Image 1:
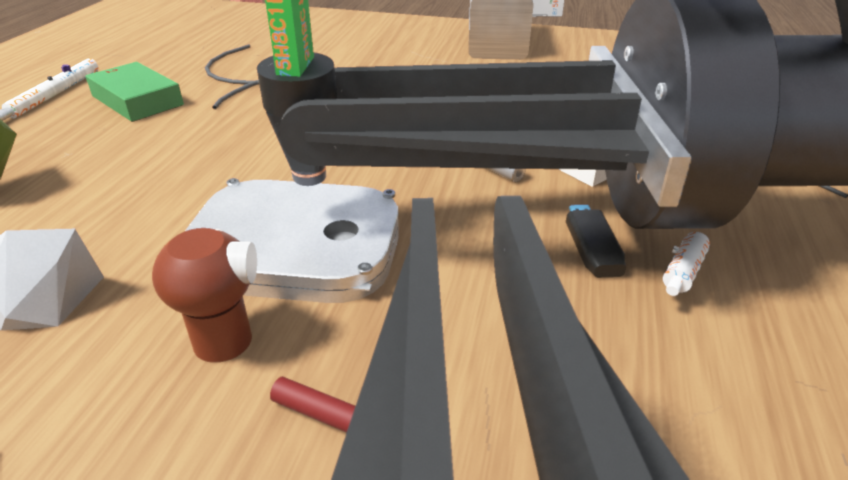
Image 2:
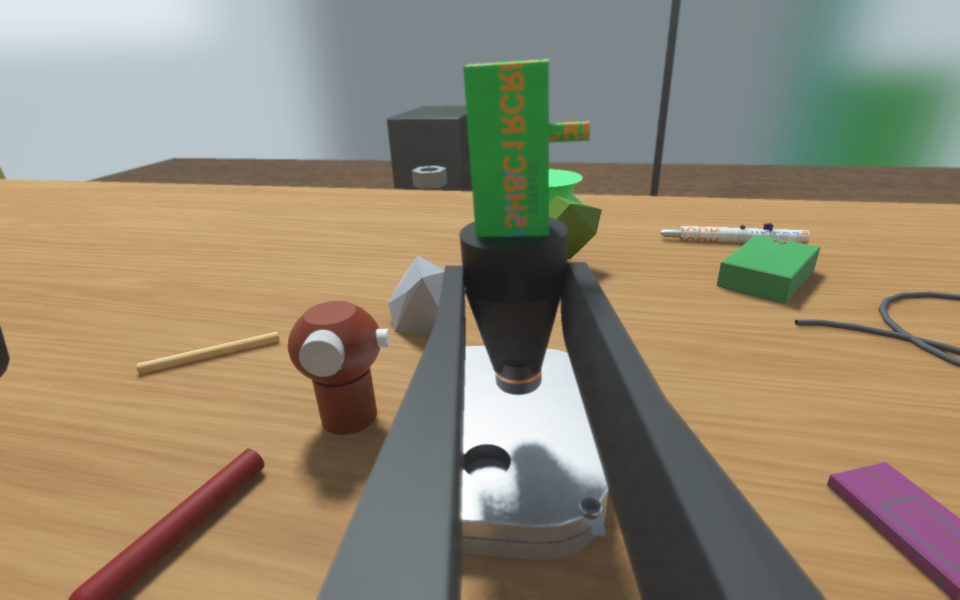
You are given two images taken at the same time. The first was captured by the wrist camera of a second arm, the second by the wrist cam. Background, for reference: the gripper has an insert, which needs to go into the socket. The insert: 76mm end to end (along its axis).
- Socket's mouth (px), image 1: (341, 230)
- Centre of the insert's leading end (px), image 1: (309, 177)
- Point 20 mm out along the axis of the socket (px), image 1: (336, 183)
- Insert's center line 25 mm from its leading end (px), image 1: (301, 114)
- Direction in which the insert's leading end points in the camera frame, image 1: [-0.01, 0.79, 0.62]
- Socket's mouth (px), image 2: (486, 460)
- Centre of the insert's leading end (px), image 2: (518, 381)
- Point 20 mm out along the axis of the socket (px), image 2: (483, 398)
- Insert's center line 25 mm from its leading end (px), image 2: (515, 297)
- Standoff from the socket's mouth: 16.8 mm
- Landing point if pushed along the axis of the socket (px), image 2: (518, 431)
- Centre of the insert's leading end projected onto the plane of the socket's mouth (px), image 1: (314, 215)

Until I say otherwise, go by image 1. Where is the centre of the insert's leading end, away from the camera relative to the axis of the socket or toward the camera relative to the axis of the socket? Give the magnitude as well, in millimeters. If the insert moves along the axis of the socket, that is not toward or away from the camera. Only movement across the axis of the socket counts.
Away, 11.1 mm

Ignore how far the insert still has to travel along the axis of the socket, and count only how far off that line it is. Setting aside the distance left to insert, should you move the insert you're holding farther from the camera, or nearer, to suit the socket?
Nearer

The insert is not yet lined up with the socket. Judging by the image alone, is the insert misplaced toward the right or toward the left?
Toward the left

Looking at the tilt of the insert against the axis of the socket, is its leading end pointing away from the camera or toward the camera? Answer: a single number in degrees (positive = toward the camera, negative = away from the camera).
-2

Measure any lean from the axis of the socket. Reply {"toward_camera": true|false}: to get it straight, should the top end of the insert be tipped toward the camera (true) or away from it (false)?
{"toward_camera": false}

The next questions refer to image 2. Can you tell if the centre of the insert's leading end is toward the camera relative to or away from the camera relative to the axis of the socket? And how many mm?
Away, 11.2 mm

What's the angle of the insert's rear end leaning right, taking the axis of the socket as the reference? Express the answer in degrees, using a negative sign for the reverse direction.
-2
